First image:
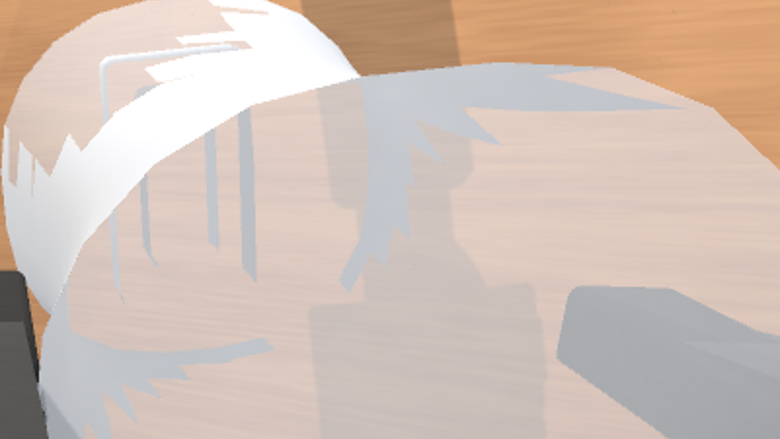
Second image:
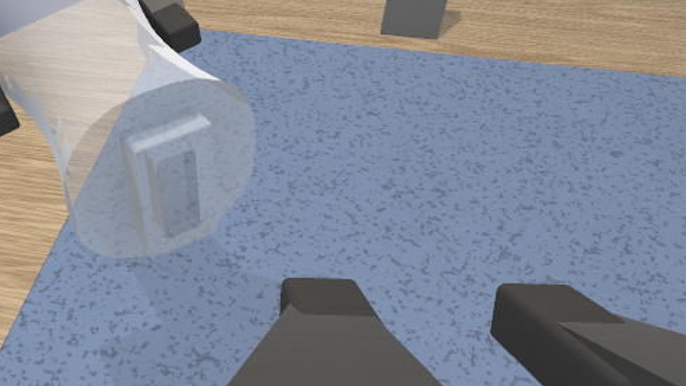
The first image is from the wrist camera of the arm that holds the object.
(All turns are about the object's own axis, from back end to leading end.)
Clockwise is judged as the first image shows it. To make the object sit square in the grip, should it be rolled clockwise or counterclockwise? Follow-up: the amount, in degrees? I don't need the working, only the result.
7 deg clockwise
